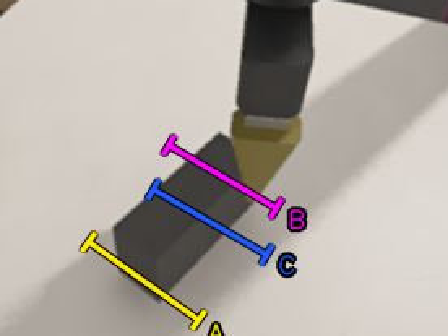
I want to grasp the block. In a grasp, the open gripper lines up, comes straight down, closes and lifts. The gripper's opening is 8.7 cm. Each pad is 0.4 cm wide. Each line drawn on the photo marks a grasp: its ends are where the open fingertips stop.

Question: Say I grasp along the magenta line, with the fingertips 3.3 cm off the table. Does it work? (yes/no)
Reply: yes
